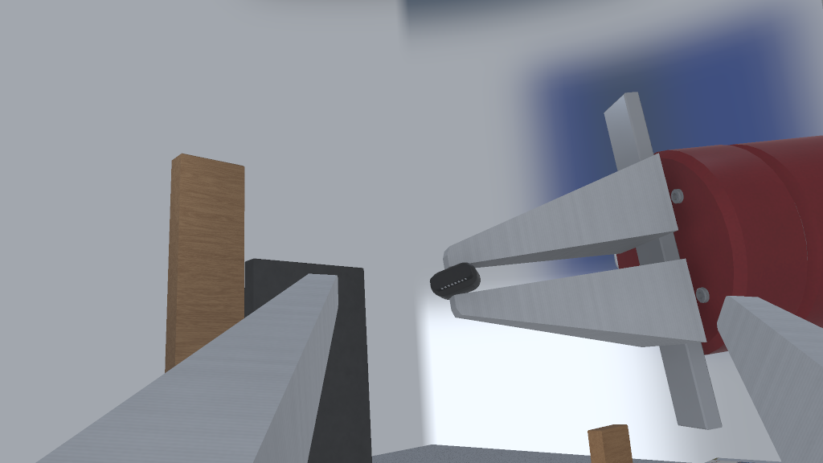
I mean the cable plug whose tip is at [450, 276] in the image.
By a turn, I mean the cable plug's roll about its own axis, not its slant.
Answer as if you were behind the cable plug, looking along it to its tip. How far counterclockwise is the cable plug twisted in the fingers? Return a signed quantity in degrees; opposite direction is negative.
-13
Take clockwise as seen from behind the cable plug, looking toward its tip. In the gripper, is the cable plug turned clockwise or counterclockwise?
clockwise
